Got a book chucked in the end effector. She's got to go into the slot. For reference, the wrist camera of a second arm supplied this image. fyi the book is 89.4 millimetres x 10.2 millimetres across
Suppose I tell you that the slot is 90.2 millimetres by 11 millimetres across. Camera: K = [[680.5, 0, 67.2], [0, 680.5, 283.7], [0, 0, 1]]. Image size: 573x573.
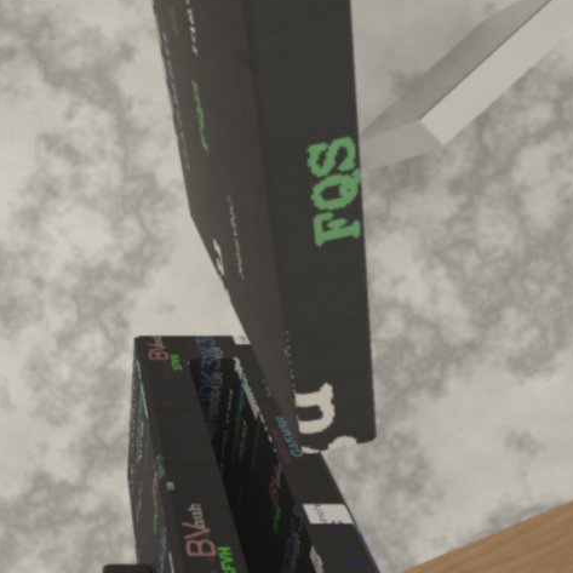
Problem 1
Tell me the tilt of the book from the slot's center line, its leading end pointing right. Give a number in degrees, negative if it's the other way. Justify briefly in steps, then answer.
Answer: Leading end at x=255, y=292
50 mm back along its center line: x=216, y=19
If it were straight, that would be at x=294, y=9
The difference has a component of 75.2 px left
At about 6.53 px/mm, that's 75.2 / 6.53 = 11.5 mm
Its rear end leans asin(11.5 / 50) = 13° that way, so its leading end points right
Final answer: 13

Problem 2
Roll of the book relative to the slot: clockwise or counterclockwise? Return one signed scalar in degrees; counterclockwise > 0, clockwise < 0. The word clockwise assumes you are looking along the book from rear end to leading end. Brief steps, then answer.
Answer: Across its leading end, its midline runs from x=230, y=298 to x=280, y=287
Matched to the slot, that would run from x=230, y=298 to x=280, y=287
So it's rolled about 0°
Final answer: 0

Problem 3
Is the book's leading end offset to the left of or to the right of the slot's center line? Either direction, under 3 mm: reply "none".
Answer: left

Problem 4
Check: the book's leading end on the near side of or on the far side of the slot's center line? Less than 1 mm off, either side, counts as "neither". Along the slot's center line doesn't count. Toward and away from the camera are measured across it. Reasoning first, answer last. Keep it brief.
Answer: Leading end at x=255, y=292, slot at x=265, y=512
Gap along the axis ≈ 22.5 mm
Pushed straight in, it lands at x=241, y=390
Its miss has a component of 113.0 px to the far side
Scale that way ≈ 3.45 px/mm
Offset = 113.0 / 3.45 = 32.8 mm
Final answer: far side

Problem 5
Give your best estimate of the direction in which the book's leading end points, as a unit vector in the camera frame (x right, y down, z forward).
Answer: [0.24, 0.87, 0.44]

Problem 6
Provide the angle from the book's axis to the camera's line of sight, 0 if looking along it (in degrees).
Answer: 60°

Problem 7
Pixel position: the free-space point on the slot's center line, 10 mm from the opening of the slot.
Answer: x=273, y=464
